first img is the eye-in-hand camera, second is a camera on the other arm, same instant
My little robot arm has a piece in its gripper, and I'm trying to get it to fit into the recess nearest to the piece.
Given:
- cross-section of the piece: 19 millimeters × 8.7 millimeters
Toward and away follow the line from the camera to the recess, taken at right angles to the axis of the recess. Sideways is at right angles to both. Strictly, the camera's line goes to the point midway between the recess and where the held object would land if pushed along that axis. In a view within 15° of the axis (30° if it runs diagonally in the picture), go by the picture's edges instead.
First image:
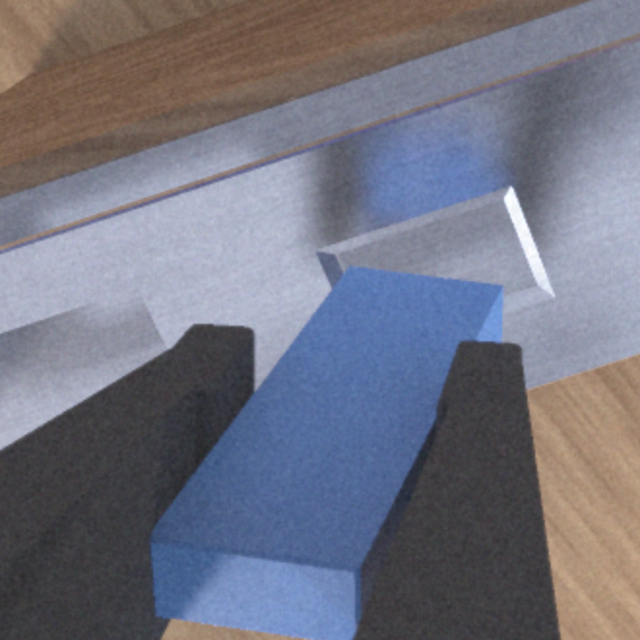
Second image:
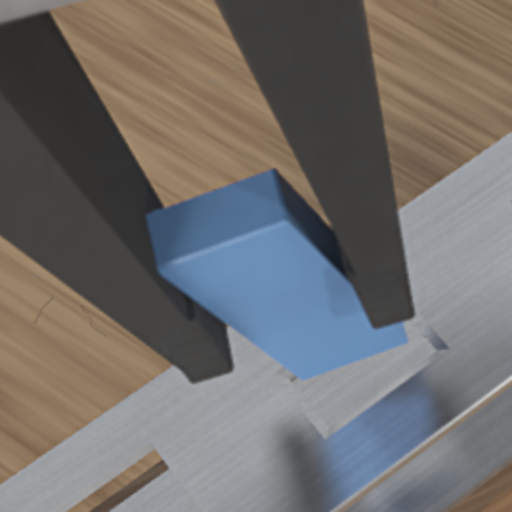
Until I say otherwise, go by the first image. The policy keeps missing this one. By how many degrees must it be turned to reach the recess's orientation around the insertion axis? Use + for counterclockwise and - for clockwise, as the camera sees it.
23°

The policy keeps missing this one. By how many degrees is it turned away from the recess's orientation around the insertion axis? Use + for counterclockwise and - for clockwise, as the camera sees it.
-23°

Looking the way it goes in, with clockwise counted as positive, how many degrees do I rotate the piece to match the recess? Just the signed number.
-23

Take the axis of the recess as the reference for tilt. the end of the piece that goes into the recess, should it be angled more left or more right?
left

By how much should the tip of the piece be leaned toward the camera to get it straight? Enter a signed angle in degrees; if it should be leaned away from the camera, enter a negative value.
-7°
